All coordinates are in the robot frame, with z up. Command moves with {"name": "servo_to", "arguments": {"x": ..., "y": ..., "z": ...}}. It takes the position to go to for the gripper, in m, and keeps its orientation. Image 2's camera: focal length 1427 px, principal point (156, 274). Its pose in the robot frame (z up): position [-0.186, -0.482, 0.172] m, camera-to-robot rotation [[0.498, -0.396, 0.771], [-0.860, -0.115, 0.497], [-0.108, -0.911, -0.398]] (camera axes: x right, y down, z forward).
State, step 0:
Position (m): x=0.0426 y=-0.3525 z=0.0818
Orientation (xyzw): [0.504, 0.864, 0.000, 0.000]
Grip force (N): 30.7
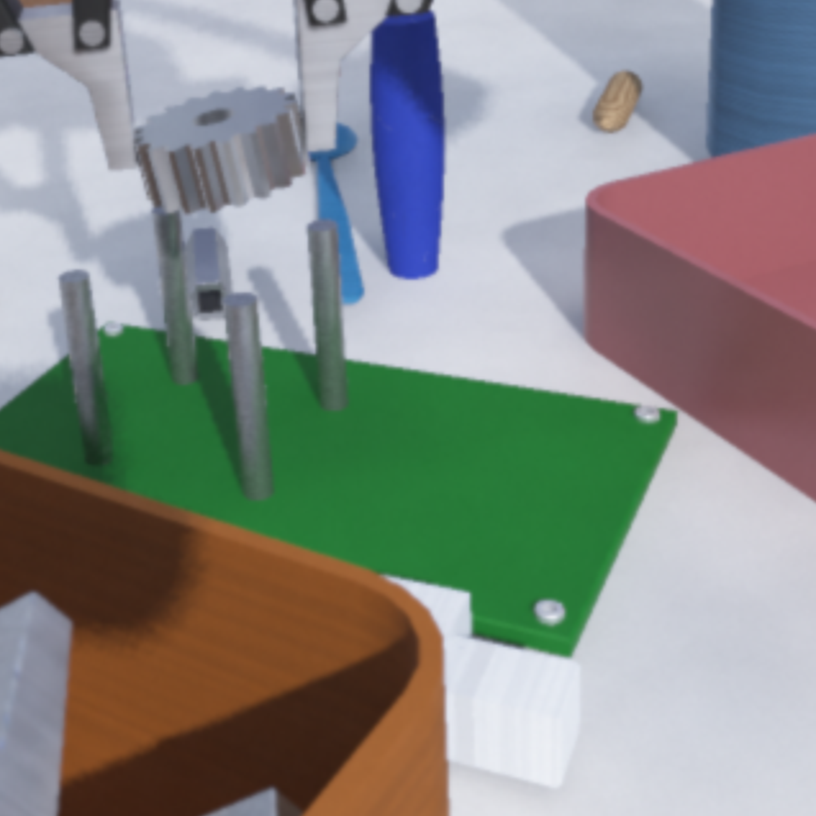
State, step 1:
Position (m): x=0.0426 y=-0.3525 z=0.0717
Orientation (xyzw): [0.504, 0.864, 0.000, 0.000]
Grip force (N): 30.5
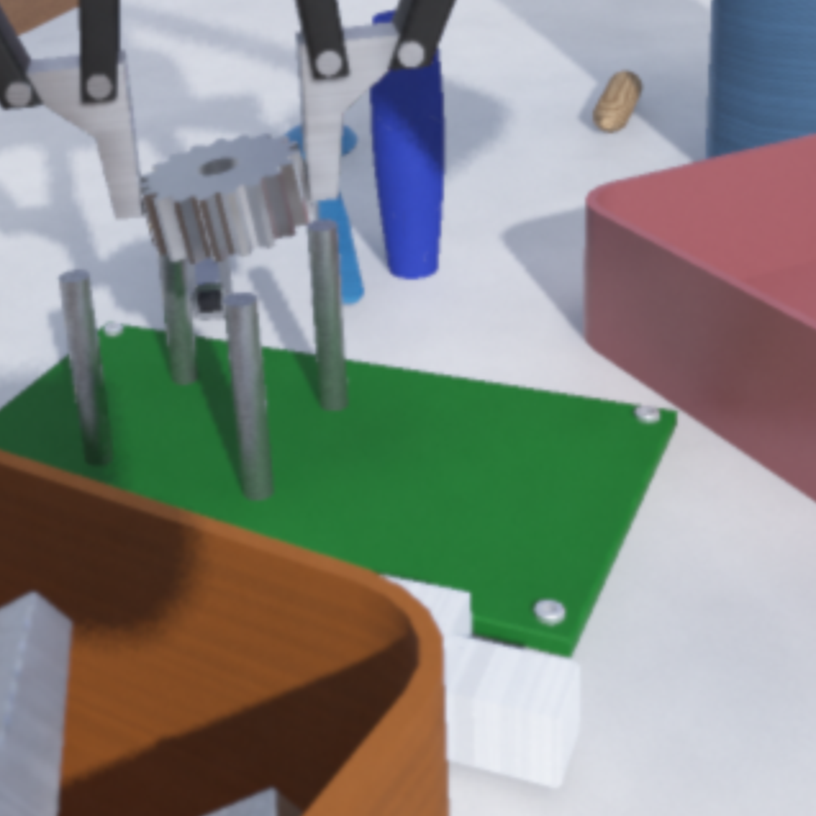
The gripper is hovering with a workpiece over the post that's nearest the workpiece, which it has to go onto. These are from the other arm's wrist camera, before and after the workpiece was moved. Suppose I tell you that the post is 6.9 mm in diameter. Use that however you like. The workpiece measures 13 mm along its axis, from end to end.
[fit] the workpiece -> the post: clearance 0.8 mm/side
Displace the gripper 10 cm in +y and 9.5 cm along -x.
{"name": "servo_to", "arguments": {"x": -0.0524, "y": -0.2525, "z": 0.0717}}

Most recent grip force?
30.5 N

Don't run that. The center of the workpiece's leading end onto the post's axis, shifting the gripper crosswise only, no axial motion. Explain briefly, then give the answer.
Now at x=0.0426 y=-0.3525 z=0.0717
Move by x=-0.0003 y=-0.0002 z=0.0000
x: 0.0426 - 0.0003 = 0.0423
y: -0.3525 - 0.0002 = -0.3527
z: 0.0717 + 0.0000 = 0.0717
So: {"name": "servo_to", "arguments": {"x": 0.0423, "y": -0.3527, "z": 0.0717}}
